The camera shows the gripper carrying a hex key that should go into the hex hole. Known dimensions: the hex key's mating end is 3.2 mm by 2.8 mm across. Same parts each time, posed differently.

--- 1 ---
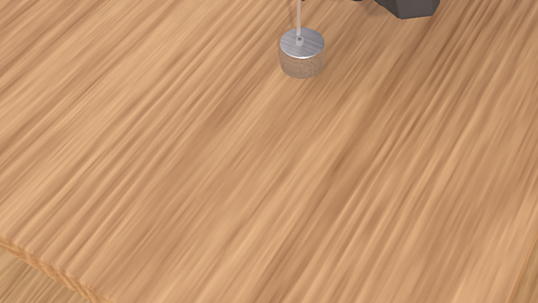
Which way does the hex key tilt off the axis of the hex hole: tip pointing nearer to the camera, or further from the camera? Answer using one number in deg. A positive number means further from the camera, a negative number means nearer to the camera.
1
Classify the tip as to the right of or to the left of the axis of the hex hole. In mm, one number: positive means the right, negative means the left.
-1
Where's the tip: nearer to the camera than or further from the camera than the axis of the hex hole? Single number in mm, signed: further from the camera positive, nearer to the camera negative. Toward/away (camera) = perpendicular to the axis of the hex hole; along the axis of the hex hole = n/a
1
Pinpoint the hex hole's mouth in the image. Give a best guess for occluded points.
(299, 38)

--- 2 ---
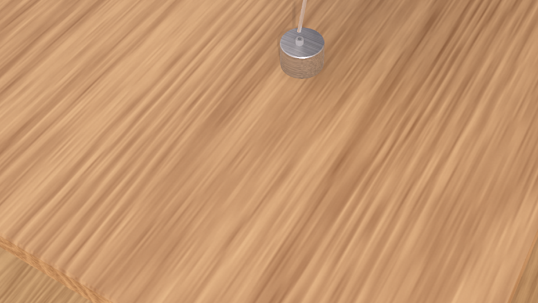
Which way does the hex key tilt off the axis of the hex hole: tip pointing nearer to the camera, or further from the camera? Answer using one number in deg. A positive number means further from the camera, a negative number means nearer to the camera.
-5
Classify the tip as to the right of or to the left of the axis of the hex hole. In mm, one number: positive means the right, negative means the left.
0
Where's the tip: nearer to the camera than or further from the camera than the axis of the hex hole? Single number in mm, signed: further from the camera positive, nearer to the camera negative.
3
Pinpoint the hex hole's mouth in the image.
(299, 38)

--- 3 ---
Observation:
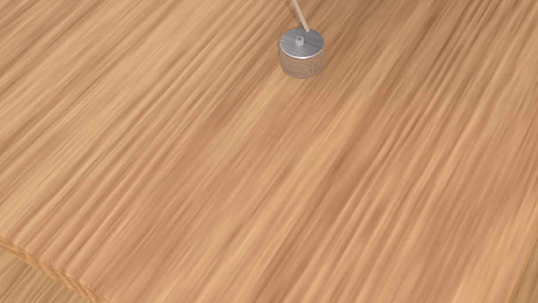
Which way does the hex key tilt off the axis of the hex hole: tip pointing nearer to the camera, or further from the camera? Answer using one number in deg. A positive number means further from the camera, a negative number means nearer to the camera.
-16
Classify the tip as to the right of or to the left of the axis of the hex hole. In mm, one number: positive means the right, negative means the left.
7
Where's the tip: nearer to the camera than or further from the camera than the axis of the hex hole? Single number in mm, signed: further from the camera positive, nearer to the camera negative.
7
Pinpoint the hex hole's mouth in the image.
(299, 38)

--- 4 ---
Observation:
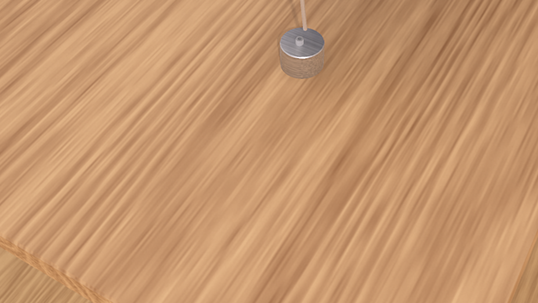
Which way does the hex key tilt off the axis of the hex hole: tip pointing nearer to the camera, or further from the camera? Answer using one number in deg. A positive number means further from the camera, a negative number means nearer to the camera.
0
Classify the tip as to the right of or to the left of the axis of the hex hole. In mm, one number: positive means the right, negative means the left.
4
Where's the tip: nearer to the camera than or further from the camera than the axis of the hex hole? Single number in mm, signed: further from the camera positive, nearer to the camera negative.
-3
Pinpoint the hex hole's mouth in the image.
(299, 38)

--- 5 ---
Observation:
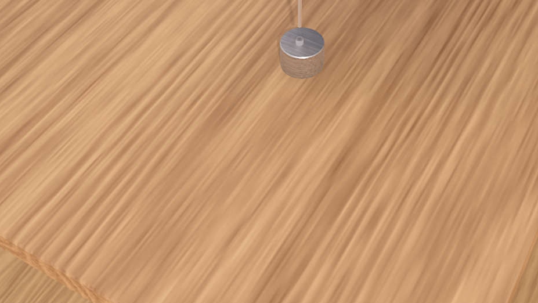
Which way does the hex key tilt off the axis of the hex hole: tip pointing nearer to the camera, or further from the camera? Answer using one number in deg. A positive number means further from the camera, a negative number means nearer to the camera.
0
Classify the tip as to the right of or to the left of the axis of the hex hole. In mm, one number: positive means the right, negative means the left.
0
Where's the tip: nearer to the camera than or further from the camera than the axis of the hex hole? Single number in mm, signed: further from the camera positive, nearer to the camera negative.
0
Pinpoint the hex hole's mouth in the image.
(299, 38)
